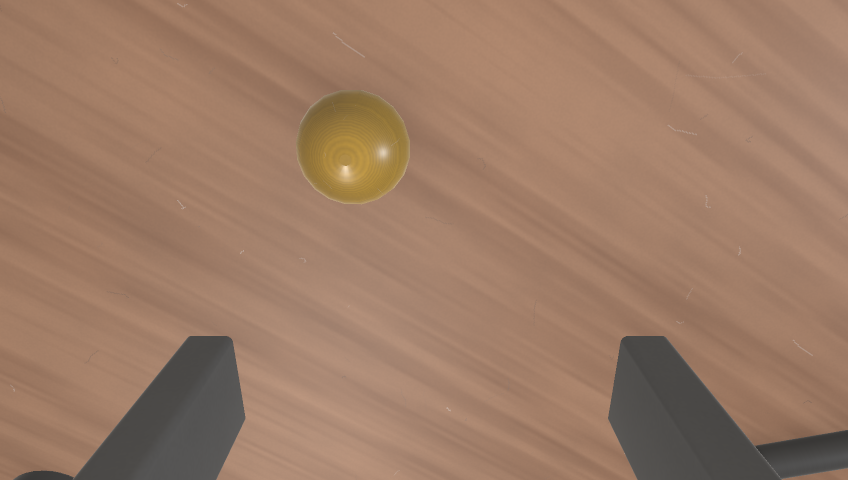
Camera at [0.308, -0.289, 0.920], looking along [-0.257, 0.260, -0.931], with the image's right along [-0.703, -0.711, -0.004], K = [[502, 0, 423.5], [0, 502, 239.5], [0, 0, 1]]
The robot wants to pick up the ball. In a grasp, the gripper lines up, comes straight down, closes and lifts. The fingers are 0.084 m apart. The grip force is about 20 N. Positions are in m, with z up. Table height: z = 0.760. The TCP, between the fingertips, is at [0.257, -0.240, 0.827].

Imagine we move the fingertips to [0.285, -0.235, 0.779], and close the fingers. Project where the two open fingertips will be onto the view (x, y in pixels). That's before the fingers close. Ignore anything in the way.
[211, 236] and [490, 236]

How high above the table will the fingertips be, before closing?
0.019 m

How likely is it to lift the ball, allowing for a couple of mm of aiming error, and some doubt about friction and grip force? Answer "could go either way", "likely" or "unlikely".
unlikely

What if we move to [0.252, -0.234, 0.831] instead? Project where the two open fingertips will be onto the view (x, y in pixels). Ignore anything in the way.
[237, 421] and [613, 421]

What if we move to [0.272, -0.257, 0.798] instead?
[274, 240] and [595, 240]
